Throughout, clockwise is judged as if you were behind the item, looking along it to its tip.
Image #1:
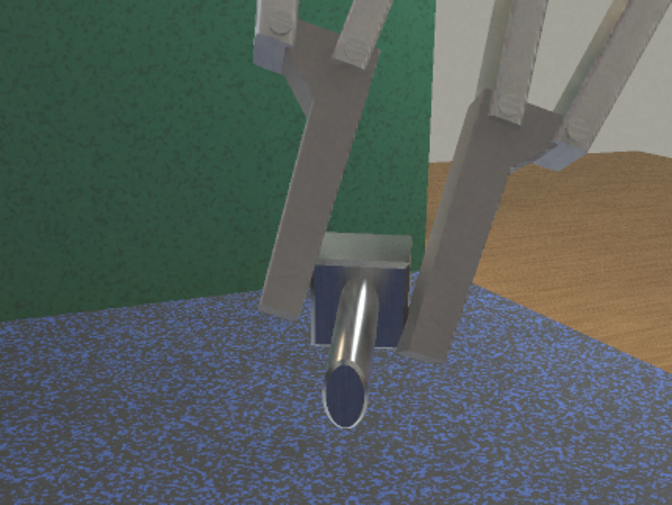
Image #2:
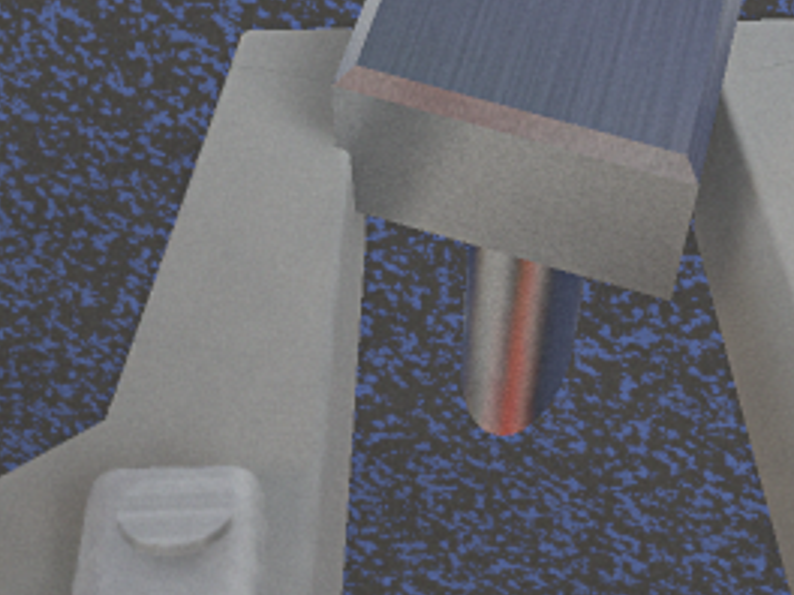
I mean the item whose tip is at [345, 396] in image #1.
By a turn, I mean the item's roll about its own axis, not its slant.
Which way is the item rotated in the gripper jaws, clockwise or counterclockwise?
clockwise
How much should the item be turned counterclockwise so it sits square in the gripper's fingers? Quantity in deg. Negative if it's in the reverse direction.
18
